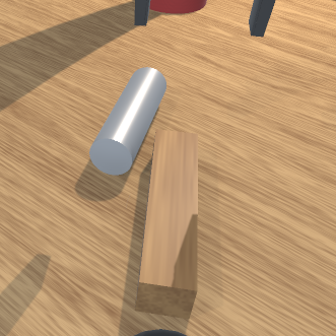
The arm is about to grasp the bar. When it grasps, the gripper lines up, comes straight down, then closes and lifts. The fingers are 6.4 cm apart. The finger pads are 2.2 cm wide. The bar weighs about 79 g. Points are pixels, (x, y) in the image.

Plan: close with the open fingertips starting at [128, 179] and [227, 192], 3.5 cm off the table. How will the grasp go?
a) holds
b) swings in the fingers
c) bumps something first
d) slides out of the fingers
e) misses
e
